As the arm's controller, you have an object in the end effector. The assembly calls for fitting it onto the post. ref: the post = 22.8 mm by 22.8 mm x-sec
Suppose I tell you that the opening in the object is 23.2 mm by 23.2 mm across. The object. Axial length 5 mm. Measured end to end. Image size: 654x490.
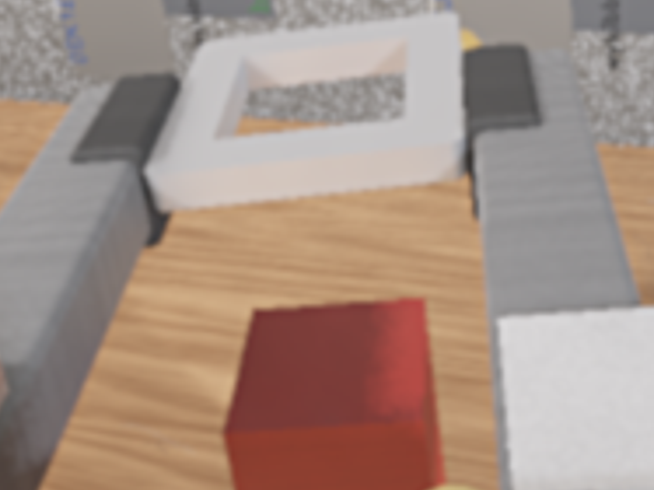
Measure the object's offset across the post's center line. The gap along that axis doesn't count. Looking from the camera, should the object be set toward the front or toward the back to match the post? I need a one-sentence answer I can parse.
It should be set toward the front.
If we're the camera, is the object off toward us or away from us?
away from us
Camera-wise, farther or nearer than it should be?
Farther
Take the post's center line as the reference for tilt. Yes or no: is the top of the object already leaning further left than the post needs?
yes
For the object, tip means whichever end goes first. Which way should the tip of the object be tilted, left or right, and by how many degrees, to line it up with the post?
Left, 2.3 degrees
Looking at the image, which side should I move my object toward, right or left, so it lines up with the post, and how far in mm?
Left, 3.6 mm
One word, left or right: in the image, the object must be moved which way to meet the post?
left
